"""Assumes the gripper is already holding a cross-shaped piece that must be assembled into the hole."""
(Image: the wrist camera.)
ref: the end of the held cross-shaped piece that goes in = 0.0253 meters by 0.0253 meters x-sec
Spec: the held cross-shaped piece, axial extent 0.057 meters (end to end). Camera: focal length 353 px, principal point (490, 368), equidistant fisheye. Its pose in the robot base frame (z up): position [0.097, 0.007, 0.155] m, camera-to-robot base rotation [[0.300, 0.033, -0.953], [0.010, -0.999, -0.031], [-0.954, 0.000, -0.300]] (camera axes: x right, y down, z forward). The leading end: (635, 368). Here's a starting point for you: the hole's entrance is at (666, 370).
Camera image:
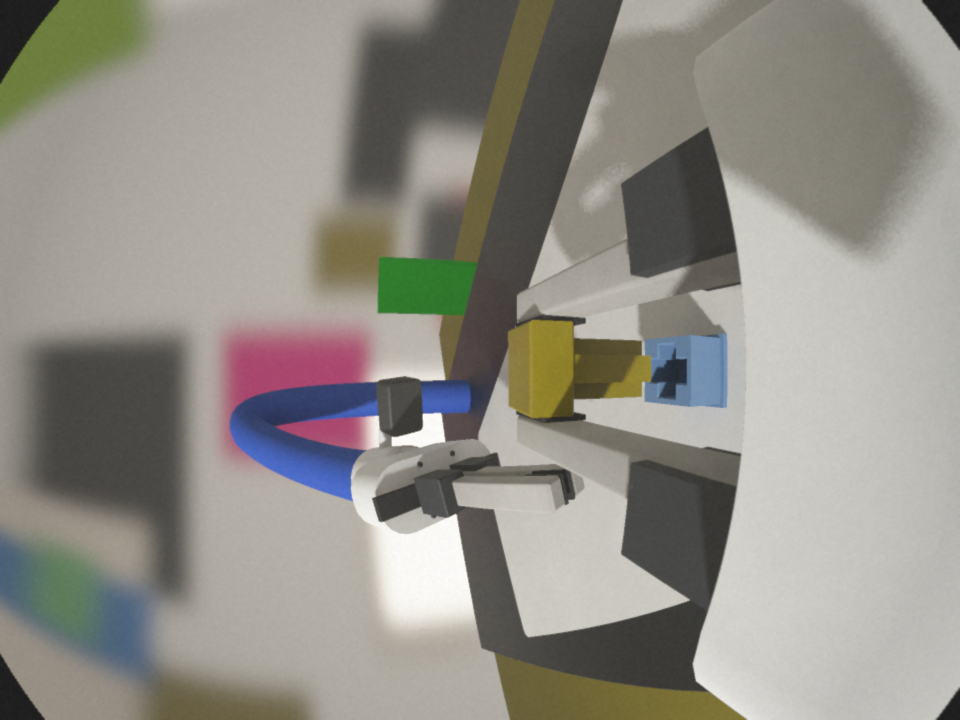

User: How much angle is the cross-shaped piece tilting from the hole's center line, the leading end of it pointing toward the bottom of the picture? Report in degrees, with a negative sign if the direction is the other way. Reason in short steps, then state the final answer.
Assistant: Leading end at (635, 368)
50 mm back along its center line: (533, 368)
If it were straight, that would be at (539, 368)
The difference has a component of 0.2 px toward the bottom of the picture
At about 2.48 px/mm, that's 0.2 / 2.48 = 0.1 mm
Its rear end leans asin(0.1 / 50) = 0° that way
Answer: 0
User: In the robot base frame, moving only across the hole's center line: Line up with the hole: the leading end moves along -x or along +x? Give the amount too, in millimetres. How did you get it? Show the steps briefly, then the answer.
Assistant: Move toward the bottom of the picture ≈ 1.1 mm, along [0.04, -1.00, 0.00]
Move to the far side ≈ -4.1 mm, along [-1.00, -0.04, 0.00]
x: 1.1 × 0.04 + -4.1 × -1.0 = 4.1 mm
Answer: +x, 4.1 mm
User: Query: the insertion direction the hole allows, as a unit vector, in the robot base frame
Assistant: [0.00, 0.00, -1.00]
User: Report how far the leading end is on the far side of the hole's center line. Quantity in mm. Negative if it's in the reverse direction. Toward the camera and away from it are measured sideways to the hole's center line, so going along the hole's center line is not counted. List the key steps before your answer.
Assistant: Leading end at (635, 368), hole at (666, 370)
Gap along the axis ≈ 17.0 mm
Pushed straight in, it lands at (660, 368)
Its miss has a component of 5.8 px to the far side
Scale that way ≈ 1.42 px/mm
Offset = 5.8 / 1.42 = 4.1 mm
Answer: 4.1
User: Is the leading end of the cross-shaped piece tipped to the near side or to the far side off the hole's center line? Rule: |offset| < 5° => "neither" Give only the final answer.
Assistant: Near side
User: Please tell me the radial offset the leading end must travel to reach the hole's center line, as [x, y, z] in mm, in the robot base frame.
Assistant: [4.1, -0.9, 0.0]
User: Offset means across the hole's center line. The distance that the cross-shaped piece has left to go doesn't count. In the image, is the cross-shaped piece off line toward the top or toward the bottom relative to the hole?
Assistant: Toward the top
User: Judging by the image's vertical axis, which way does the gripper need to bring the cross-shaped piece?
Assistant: Down
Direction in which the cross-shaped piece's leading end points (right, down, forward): [0.98, 0.00, 0.18]
